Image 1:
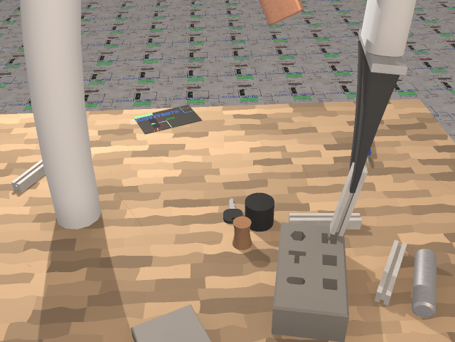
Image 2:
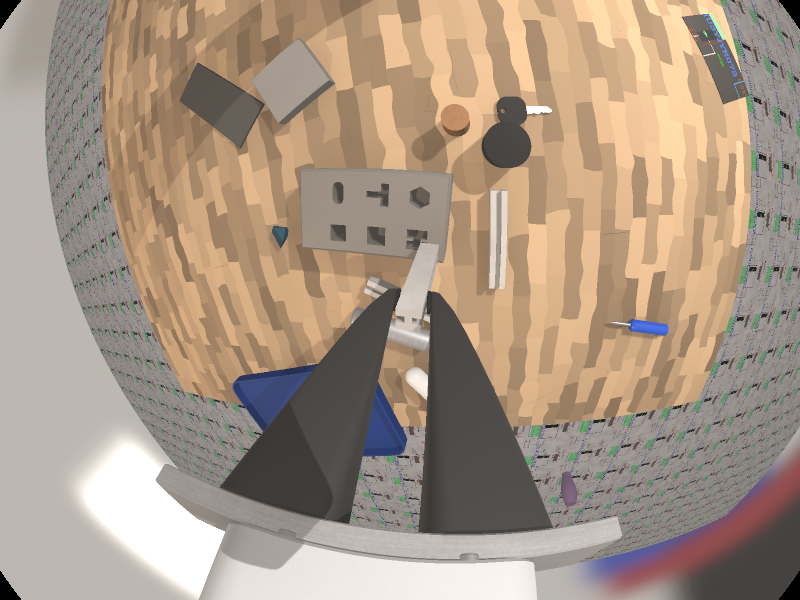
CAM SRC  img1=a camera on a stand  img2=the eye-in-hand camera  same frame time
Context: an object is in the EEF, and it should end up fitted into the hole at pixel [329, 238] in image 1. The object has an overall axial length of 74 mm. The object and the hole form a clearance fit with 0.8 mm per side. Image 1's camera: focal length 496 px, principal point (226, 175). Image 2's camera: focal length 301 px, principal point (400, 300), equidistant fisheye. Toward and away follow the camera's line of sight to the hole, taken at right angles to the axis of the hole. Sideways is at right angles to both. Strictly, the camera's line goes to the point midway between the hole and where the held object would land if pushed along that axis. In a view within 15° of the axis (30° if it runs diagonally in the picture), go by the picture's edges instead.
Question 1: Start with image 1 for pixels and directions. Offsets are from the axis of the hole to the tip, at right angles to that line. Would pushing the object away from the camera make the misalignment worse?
Yes

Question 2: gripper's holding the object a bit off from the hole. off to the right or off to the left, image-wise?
to the right

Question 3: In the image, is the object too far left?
No

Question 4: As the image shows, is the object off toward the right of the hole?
Yes

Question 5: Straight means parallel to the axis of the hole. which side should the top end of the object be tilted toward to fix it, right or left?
left

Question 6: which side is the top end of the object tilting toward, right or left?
right

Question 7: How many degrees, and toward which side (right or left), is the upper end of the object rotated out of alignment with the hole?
9° to the right
